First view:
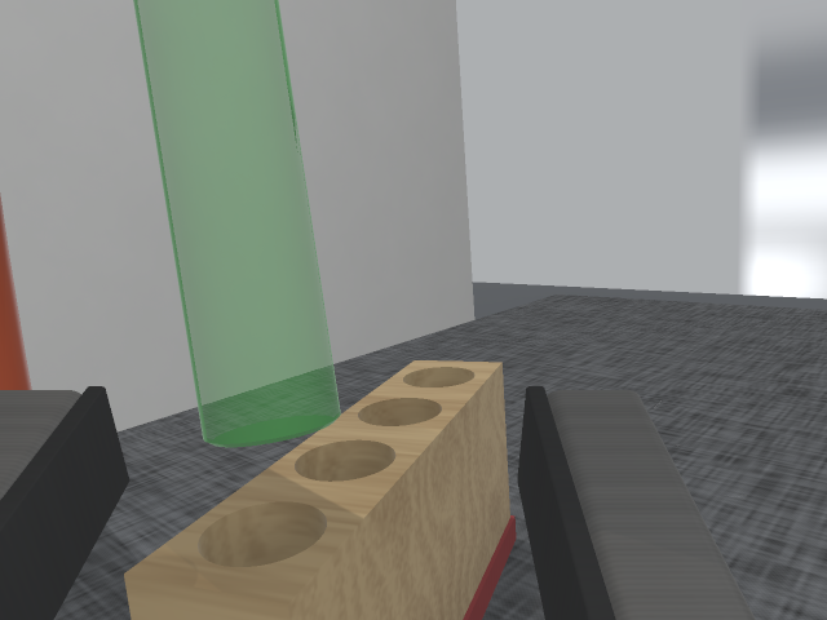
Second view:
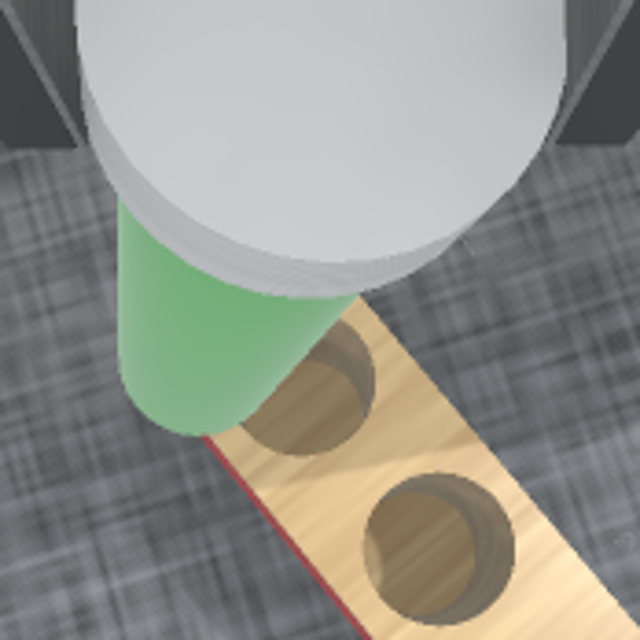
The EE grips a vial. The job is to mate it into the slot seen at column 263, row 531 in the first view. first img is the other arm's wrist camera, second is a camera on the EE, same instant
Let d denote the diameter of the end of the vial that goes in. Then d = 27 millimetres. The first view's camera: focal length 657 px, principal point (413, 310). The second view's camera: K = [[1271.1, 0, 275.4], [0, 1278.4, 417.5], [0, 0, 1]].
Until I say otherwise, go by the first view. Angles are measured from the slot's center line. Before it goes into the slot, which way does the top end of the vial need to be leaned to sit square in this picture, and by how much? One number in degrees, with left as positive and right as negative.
-2°

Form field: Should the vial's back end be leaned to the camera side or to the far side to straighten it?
The back end should be leaned 9° to the camera side.

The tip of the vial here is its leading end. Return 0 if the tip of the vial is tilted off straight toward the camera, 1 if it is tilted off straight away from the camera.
0

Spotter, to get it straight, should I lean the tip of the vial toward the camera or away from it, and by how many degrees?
Away from the camera, 9°

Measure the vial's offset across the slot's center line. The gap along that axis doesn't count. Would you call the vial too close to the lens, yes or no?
Yes

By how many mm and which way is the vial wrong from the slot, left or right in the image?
4.7 mm right

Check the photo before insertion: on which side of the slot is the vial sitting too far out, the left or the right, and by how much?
The right, 4.7 mm
